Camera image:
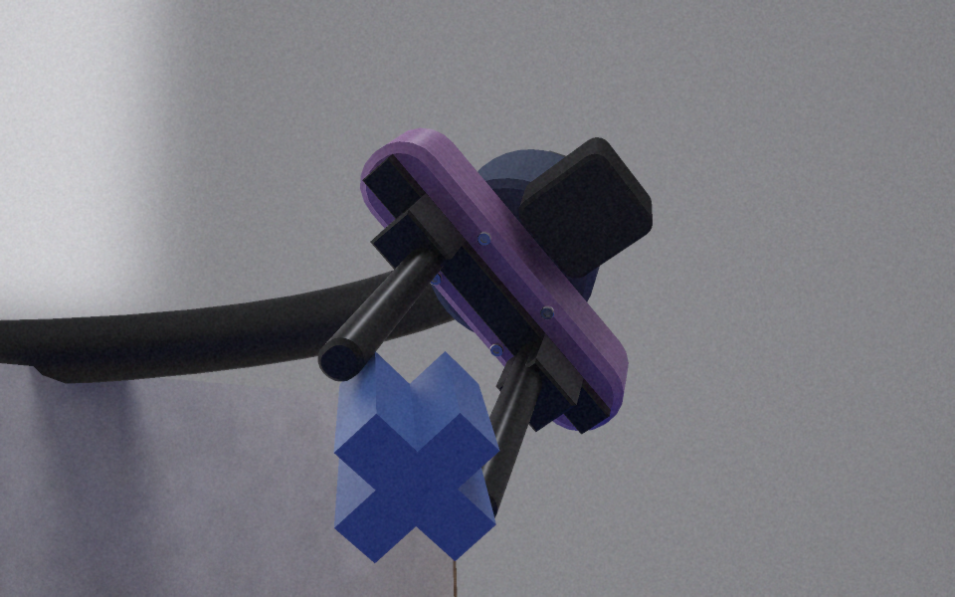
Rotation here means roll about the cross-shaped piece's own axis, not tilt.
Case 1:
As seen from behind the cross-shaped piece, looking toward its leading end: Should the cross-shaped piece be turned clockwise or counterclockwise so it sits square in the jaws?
counterclockwise

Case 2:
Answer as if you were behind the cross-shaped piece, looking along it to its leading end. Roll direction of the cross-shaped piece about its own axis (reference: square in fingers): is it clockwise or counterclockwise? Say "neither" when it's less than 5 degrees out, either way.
neither

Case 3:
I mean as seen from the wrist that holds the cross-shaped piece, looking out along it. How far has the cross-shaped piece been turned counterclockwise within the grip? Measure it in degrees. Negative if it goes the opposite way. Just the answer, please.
-3.0

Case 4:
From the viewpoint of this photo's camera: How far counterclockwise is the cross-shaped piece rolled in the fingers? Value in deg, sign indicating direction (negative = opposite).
+3.0
